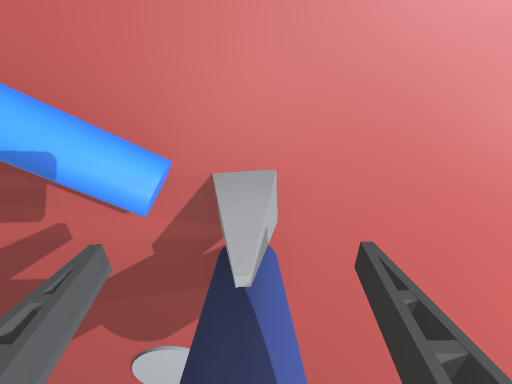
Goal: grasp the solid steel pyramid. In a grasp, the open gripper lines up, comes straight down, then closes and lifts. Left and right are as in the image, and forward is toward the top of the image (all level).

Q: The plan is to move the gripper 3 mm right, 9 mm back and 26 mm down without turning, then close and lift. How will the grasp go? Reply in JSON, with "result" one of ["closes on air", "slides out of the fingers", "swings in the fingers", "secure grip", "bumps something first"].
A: {"result": "secure grip"}
